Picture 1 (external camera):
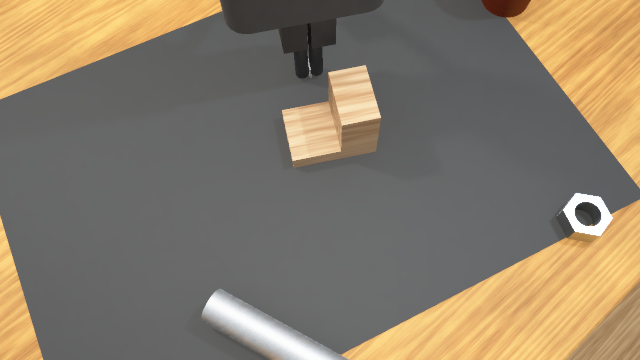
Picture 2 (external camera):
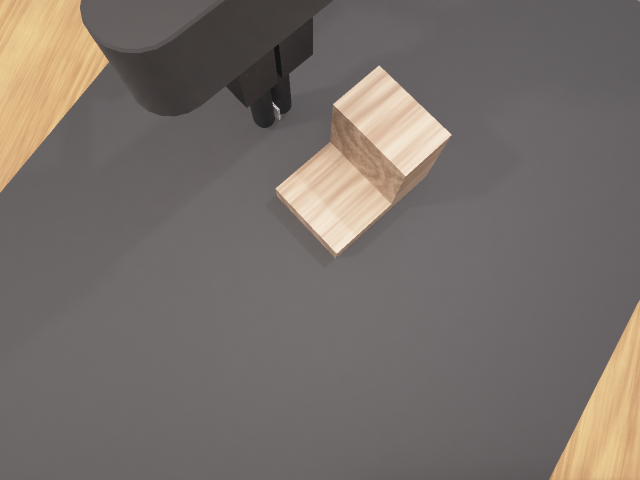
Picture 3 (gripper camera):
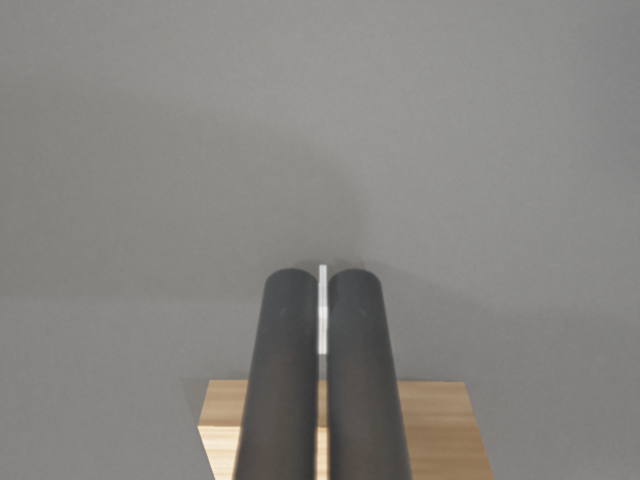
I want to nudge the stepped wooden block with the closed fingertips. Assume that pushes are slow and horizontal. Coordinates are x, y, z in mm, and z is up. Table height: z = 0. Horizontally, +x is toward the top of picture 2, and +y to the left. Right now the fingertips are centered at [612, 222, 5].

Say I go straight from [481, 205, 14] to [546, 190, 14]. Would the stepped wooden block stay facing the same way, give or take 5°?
No
